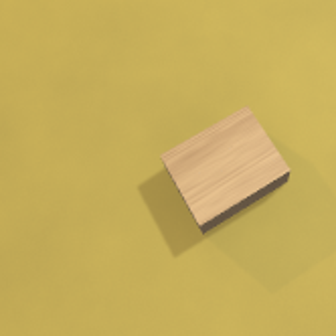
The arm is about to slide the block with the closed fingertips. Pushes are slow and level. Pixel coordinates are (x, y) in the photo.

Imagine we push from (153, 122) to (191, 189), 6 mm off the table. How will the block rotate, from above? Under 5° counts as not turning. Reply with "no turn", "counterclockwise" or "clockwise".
counterclockwise

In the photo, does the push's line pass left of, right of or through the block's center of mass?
Left of it

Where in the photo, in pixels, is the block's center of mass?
(225, 168)

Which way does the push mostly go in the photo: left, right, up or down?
down
